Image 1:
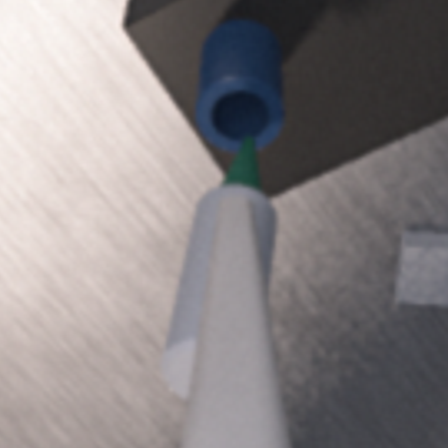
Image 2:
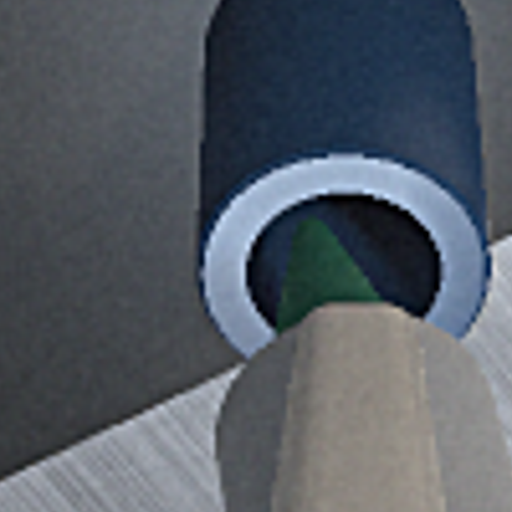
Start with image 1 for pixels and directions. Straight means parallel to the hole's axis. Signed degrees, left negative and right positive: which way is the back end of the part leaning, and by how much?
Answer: -6°
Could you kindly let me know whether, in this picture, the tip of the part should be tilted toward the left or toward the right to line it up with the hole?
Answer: The tip should be tilted toward the left.
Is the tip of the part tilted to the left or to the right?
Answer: The tip is tilted to the right.
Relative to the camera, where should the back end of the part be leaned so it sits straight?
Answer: Toward the camera
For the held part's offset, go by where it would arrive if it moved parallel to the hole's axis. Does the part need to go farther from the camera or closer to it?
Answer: Closer to the camera, by 4 mm.
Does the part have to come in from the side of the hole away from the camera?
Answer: Yes
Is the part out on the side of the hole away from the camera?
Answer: Yes
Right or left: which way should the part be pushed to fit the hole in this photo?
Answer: It should be pushed to the left.
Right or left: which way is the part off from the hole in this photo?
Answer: It's off to the right.
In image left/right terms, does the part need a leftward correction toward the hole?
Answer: Yes
